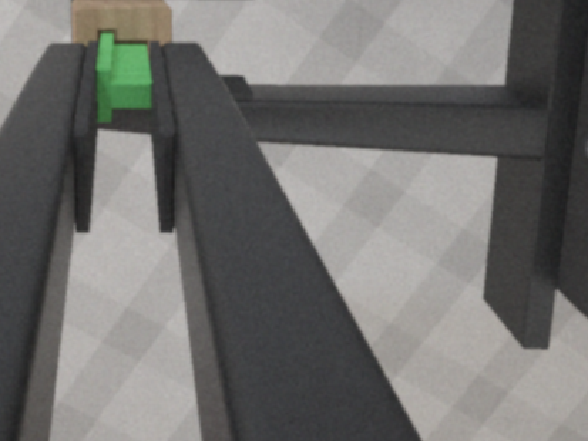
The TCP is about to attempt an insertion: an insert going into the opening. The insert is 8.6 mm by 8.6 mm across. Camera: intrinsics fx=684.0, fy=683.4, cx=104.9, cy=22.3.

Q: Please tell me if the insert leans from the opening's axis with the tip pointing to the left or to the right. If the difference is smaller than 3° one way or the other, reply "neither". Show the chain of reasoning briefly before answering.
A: Tip at (123, 54)
20 mm back along its center line: (124, 82)
If it were straight, that would be at (136, 82)
The difference has a component of 12.5 px to the left
At about 5.98 px/mm, that's 12.5 / 5.98 = 2.1 mm
Its back end leans asin(2.1 / 20) = 6° that way, so its tip points to the right
So: right
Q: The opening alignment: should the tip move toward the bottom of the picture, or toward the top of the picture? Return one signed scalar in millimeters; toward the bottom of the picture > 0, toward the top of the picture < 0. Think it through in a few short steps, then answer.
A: Tip at (123, 54), opening at (123, 54)
Gap along the axis ≈ 0.6 mm
Pushed straight in, it lands at (123, 54)
Its miss has a component of 0.1 px toward the top of the picture
Scale that way ≈ 4.98 px/mm
Offset = 0.1 / 4.98 = 0.0 mm
So: 0.0
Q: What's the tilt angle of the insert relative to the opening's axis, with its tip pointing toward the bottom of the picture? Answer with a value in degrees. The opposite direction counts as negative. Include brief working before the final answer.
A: Tip at (123, 54)
20 mm back along its center line: (124, 82)
If it were straight, that would be at (136, 82)
The difference has a component of 0.1 px toward the bottom of the picture
At about 5.81 px/mm, that's 0.1 / 5.81 = 0.0 mm
Its back end leans asin(0.0 / 20) = 0° that way
So: 0
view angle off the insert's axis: 13°
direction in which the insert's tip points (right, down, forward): [0.03, -0.18, 0.98]
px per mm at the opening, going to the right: 5.1
